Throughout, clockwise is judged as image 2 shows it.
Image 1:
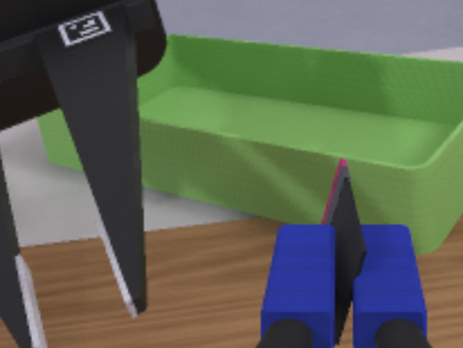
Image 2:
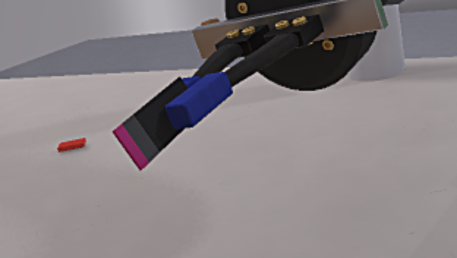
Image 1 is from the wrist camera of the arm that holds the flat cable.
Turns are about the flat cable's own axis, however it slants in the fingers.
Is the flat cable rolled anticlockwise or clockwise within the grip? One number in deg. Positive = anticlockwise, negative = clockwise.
16
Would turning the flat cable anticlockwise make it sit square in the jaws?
No
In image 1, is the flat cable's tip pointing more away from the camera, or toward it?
Away
